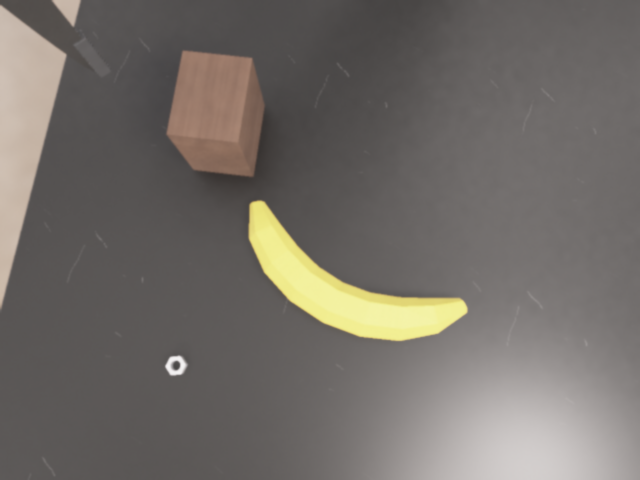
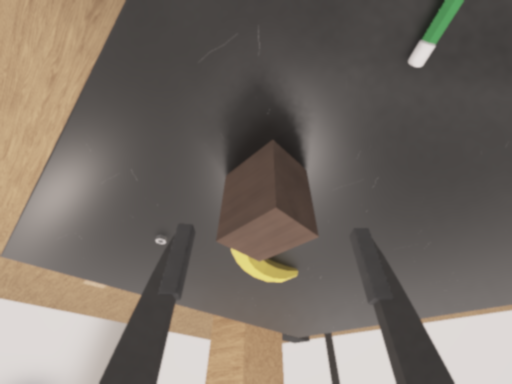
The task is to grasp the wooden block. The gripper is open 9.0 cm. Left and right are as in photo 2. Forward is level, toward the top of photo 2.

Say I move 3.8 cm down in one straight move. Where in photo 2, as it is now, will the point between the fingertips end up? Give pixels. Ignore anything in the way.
(271, 183)

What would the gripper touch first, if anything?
Nothing

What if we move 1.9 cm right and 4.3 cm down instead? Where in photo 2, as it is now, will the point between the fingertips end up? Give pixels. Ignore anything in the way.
(298, 178)

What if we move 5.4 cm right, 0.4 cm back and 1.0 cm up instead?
(370, 250)
